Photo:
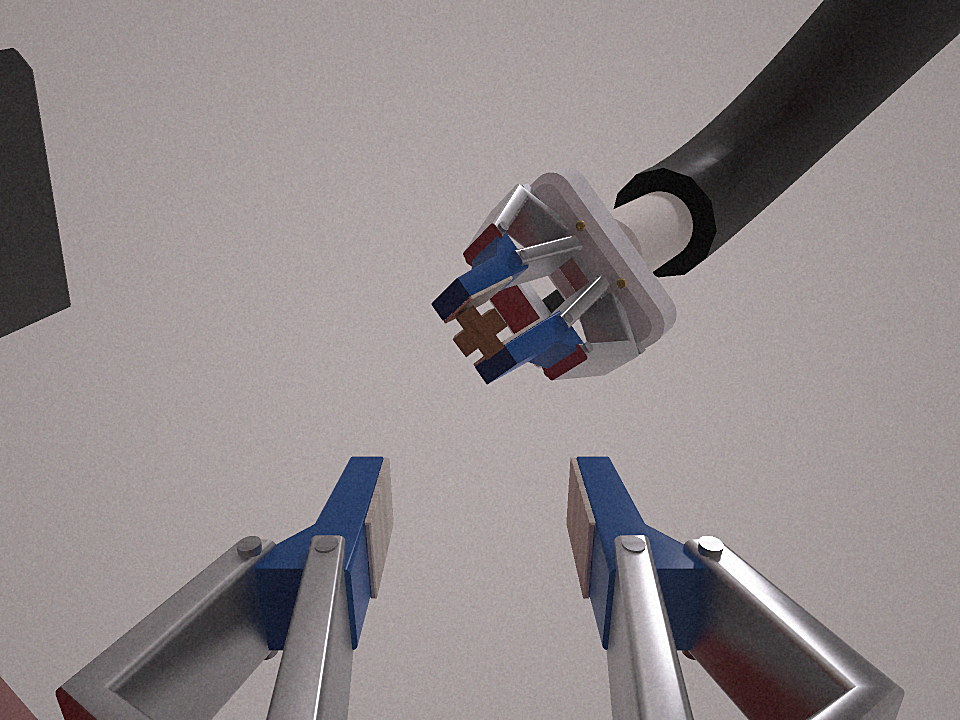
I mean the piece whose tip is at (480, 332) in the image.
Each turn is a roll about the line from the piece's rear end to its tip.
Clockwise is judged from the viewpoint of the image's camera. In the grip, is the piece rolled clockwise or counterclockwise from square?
counterclockwise
